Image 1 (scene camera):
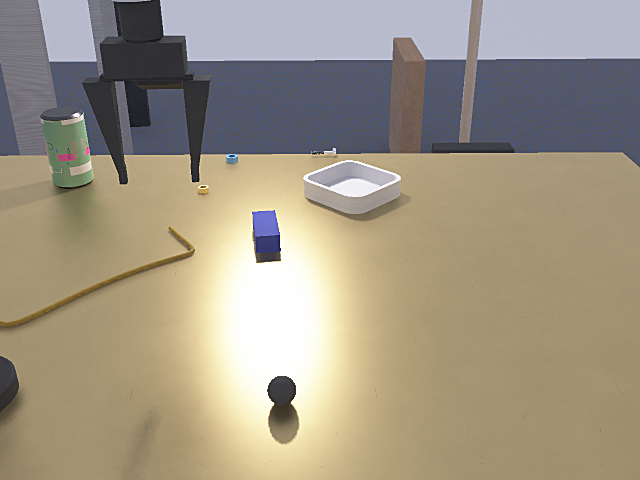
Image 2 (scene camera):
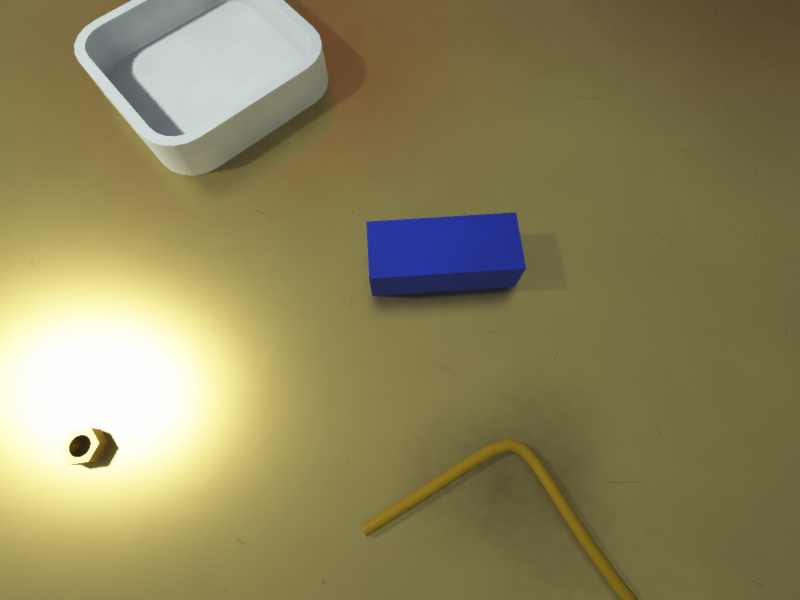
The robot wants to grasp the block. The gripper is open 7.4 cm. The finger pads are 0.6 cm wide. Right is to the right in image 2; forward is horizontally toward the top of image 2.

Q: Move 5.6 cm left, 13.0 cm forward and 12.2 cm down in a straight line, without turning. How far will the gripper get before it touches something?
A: All the way
